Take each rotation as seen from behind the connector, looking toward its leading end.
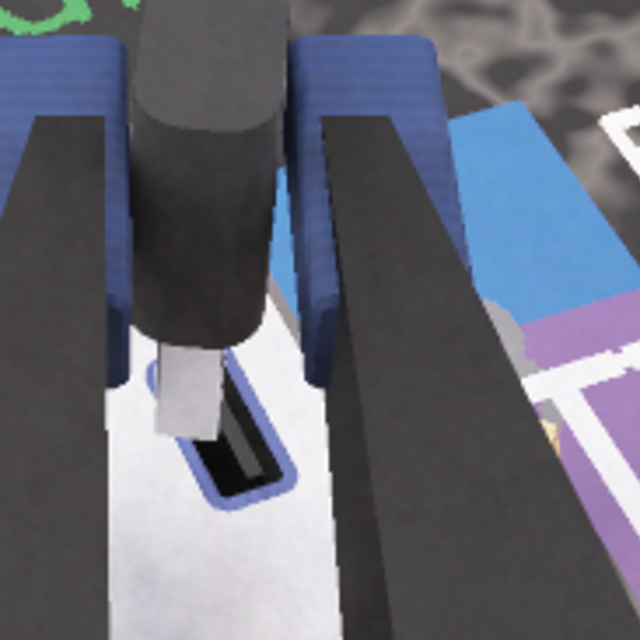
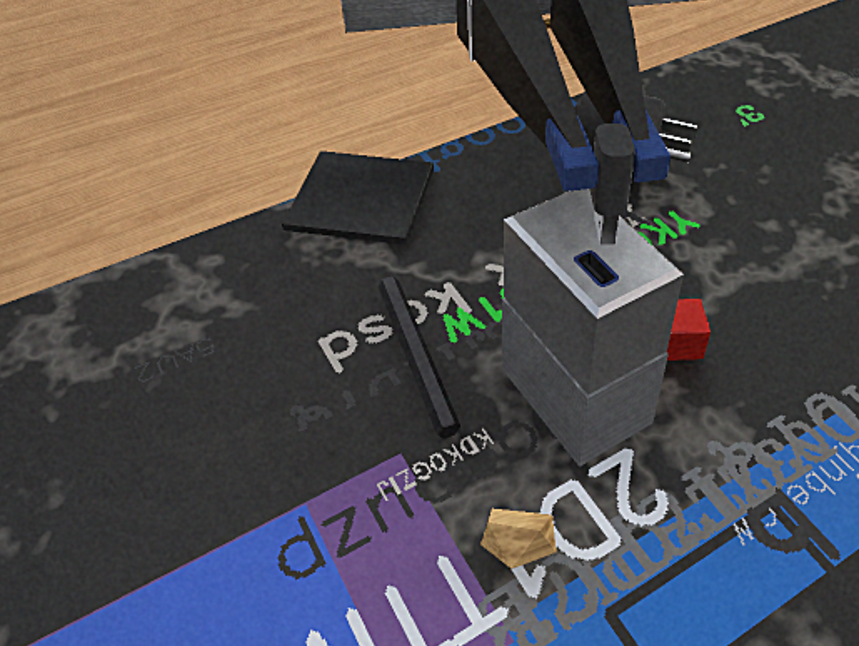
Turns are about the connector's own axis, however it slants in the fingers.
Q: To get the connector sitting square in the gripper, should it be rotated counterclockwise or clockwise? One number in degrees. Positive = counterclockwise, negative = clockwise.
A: 7
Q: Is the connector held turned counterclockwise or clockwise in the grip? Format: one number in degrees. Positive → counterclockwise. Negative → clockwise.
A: -7
